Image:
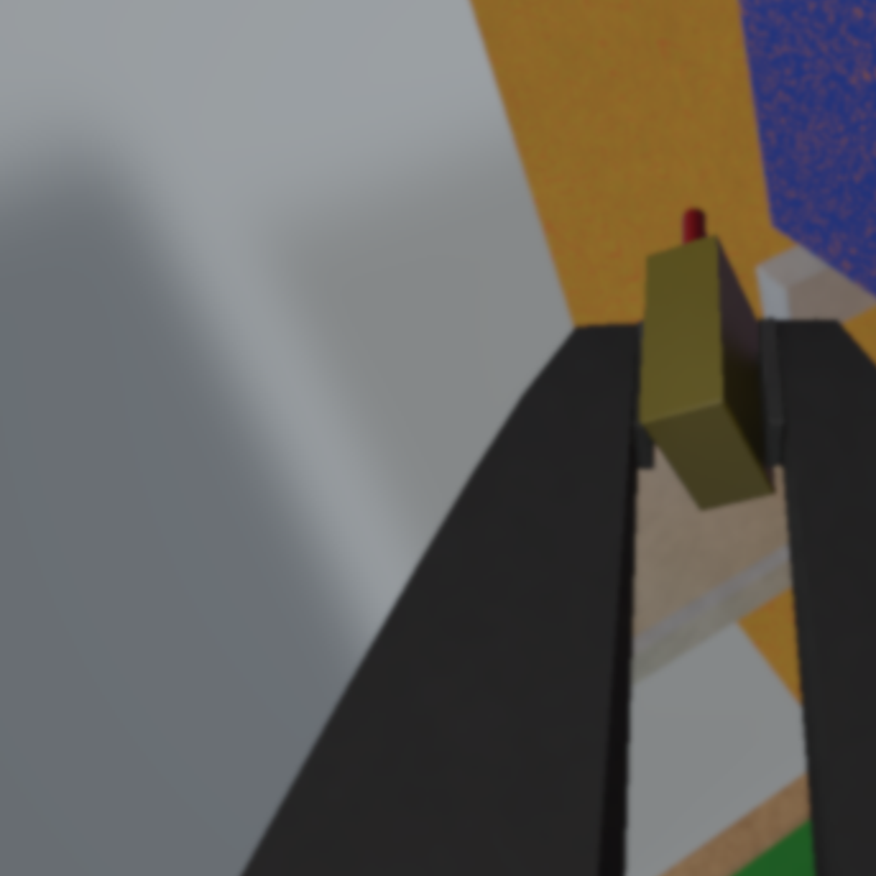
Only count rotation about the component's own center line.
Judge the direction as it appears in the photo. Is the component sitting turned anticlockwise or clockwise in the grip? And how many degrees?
Anticlockwise, 20°
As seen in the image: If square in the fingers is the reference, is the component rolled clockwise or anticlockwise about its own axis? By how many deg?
Anticlockwise, 20°
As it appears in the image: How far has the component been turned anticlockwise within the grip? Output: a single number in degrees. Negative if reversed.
+20
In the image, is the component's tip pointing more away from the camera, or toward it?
Away
